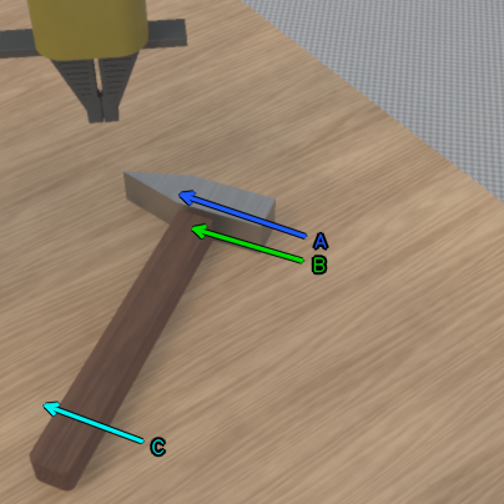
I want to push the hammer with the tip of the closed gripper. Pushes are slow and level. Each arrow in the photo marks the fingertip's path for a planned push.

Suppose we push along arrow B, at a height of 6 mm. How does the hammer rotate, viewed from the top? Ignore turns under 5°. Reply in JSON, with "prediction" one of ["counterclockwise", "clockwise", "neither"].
{"prediction": "neither"}
